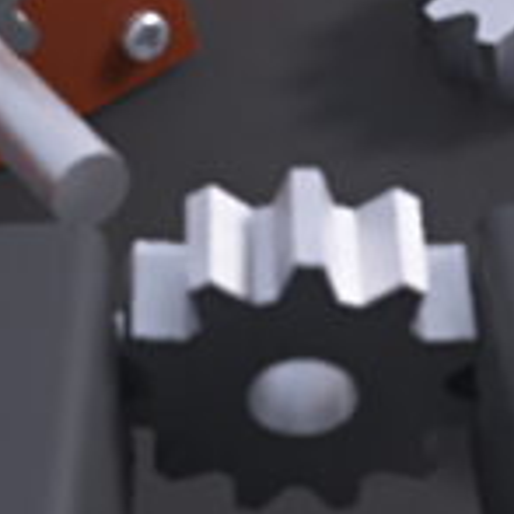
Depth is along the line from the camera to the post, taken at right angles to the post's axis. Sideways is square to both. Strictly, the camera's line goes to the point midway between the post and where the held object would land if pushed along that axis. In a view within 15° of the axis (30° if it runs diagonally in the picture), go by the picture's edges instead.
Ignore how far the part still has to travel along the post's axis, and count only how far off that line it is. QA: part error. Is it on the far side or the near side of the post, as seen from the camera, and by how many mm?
Far side, 4 mm
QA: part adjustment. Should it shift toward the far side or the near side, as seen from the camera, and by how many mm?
Near side, 4 mm
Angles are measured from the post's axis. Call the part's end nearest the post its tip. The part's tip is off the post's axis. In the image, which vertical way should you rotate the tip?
Down
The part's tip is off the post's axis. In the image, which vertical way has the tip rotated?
Up
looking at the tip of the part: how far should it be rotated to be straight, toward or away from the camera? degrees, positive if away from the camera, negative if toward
-14°
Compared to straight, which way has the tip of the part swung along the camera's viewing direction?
Away from the camera
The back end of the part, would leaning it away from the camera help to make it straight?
Yes
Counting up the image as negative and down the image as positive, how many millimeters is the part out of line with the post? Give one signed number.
-5 mm
